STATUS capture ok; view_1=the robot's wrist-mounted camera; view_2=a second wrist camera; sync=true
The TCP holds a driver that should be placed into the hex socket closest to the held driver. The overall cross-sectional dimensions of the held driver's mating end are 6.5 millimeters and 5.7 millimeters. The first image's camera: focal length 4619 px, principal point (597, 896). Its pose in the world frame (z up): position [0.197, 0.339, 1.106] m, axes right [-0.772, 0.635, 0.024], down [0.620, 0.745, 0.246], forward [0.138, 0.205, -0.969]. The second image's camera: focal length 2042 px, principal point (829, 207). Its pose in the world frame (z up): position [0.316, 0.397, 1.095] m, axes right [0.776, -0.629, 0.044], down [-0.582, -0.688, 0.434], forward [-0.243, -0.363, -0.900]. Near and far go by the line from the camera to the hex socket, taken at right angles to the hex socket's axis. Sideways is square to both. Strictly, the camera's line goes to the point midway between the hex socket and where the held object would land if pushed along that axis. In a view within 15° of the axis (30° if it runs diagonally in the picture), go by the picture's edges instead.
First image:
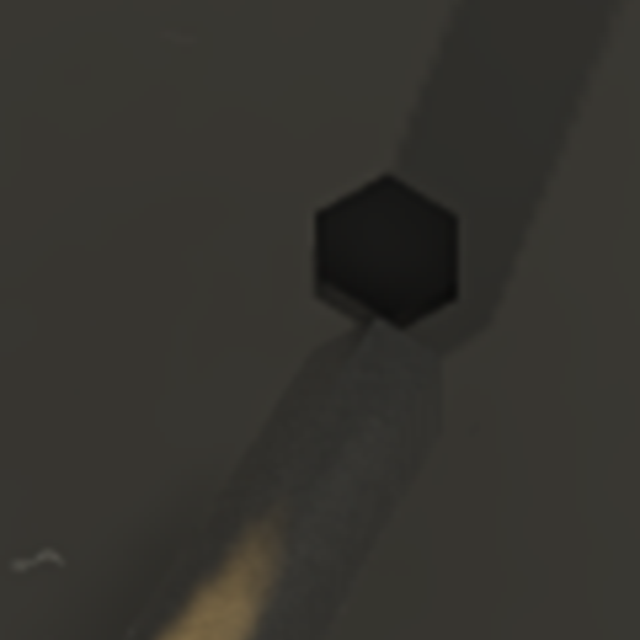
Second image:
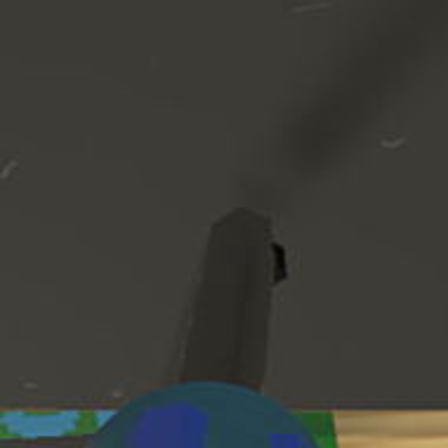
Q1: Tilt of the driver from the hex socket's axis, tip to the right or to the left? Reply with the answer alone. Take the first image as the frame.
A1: Right

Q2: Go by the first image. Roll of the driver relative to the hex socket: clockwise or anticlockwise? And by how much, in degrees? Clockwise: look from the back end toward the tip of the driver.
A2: 0°

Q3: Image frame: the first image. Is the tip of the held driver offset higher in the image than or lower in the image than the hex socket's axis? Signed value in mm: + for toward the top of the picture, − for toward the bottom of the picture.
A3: -5

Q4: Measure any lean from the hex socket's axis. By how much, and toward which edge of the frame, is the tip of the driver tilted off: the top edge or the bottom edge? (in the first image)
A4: 13° toward the top edge

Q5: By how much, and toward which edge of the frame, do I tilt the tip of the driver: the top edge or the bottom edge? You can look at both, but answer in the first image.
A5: 13° toward the bottom edge

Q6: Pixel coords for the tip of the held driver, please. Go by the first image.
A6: (379, 385)

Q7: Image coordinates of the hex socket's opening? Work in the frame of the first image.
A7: (385, 256)

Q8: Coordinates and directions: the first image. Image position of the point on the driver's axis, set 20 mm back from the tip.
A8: (271, 565)

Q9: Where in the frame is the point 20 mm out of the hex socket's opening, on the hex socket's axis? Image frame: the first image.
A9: (375, 313)

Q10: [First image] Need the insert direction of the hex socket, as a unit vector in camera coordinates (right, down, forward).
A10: [-0.02, -0.25, 0.97]

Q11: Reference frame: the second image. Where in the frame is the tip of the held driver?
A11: (243, 236)

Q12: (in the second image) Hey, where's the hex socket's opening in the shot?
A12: (255, 262)

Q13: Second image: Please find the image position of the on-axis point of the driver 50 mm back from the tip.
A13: (221, 383)

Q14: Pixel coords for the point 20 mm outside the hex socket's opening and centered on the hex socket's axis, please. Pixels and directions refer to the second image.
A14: (211, 359)

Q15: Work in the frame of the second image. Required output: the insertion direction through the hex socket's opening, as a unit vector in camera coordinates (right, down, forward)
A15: [-0.04, -0.43, 0.90]

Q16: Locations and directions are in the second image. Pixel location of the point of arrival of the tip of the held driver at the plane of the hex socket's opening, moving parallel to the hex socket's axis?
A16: (251, 218)

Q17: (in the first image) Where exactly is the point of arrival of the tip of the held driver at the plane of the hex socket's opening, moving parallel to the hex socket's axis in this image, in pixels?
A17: (381, 372)

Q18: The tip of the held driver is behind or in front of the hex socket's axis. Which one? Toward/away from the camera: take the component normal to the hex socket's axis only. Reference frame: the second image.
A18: In front

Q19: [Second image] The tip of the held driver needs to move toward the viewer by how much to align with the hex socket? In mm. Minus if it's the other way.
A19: -5
